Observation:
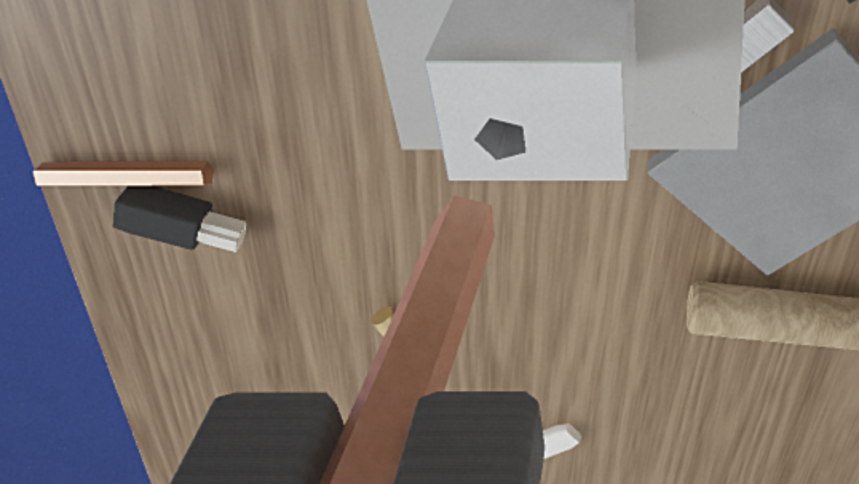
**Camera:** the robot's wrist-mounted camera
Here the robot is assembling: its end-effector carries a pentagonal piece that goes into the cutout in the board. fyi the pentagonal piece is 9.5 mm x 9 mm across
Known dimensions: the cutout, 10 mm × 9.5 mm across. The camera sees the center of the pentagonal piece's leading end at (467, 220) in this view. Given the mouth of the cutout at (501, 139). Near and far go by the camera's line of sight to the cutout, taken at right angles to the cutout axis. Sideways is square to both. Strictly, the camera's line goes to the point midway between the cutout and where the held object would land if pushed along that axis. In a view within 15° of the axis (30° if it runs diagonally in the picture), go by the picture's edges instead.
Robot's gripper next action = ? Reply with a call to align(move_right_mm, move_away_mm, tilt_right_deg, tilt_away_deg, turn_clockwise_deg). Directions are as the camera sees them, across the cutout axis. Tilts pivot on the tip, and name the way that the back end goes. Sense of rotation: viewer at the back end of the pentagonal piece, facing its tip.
align(1.7, 4.2, 3, 7, 0)
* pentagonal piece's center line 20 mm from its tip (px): (434, 305)
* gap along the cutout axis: 27 mm
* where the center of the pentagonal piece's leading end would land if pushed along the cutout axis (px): (497, 120)
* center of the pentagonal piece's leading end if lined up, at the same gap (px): (472, 241)
